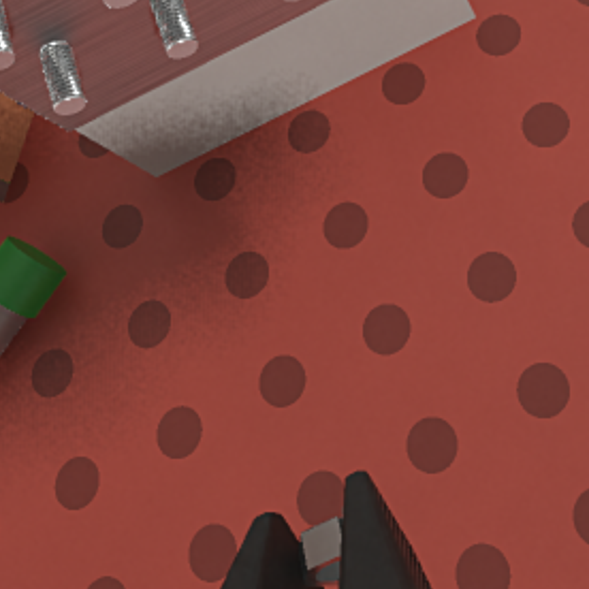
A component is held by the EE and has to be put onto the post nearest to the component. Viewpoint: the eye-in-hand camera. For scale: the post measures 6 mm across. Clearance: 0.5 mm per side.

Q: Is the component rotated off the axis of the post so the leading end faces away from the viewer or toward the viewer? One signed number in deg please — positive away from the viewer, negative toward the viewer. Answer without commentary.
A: +15.1
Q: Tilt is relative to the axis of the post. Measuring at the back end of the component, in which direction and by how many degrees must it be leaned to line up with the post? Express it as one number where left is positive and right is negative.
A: -6.2°
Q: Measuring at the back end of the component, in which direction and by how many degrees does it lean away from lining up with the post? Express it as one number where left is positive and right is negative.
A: +6.2°
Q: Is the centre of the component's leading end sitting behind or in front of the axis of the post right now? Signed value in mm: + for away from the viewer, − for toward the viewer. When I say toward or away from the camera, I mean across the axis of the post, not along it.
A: -2.3
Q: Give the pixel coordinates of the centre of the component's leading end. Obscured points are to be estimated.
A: (333, 532)
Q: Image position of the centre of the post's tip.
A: (182, 49)
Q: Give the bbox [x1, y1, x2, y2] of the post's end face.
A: [166, 40, 198, 59]
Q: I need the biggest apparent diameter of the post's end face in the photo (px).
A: 33 px
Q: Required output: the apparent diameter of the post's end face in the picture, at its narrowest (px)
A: 17 px
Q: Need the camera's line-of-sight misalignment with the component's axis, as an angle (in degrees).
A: 69.2°
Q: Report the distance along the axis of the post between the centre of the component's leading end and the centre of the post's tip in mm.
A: 84.3 mm
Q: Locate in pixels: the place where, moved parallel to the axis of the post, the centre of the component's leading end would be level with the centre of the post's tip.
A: (174, 45)
